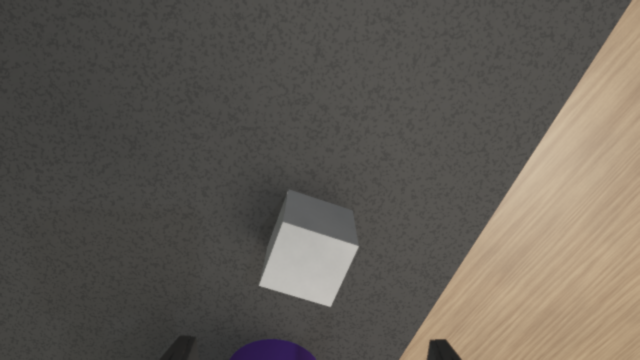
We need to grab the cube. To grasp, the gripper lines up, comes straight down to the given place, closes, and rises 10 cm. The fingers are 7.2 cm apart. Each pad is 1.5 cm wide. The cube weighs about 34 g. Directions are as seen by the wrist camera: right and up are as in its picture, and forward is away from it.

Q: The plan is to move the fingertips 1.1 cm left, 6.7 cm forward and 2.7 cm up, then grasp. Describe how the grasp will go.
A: It's held firmly, and lifts cleanly.

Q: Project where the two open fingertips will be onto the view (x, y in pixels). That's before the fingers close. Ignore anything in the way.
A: (217, 238) and (368, 240)

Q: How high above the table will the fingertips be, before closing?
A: 1.2 cm

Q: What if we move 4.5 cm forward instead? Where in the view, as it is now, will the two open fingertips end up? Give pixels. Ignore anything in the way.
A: (230, 308) and (399, 311)

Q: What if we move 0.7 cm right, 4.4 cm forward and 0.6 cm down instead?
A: (246, 323) and (416, 325)
